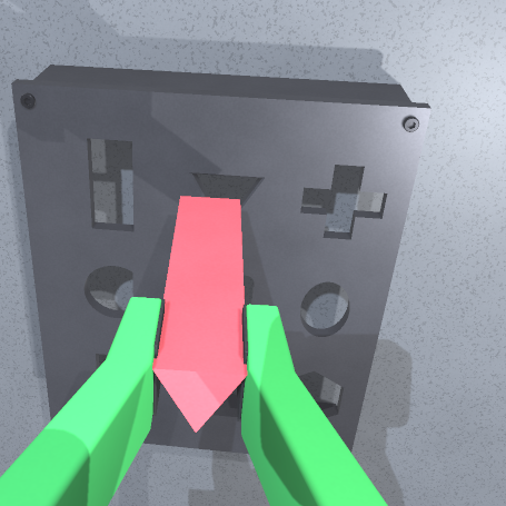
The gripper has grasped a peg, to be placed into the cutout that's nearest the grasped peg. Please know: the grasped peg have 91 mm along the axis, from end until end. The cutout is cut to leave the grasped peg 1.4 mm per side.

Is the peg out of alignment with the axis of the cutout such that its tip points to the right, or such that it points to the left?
left
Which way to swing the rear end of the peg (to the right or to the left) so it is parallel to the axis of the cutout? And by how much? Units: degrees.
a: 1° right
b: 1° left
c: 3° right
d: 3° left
d
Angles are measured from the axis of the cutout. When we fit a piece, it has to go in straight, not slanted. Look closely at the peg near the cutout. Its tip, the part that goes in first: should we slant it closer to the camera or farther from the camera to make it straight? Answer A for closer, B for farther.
A
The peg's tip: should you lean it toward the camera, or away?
toward
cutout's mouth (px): (225,194)
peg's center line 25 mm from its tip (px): (207,247)
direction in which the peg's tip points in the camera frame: [0.06, -0.48, 0.88]
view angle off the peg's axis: 25°
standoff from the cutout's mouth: 15 mm
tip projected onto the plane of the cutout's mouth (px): (212,193)
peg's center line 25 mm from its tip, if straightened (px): (203,250)
